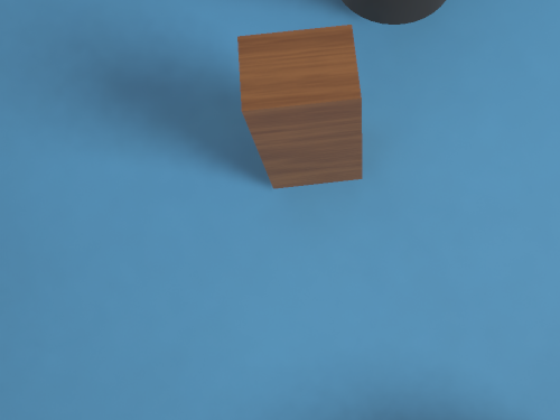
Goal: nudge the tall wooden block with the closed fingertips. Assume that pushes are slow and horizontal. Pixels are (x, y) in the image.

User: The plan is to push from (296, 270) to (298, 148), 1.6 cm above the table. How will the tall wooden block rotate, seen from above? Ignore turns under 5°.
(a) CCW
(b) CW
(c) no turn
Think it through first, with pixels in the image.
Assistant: In the image, it goes mostly up.
The center of mass is at (307, 116). Projected to the push's height, it's at (312, 139).
The push's line passes left of the center of mass.
Pushing up, left of the center of mass, turns it clockwise.
Answer: b
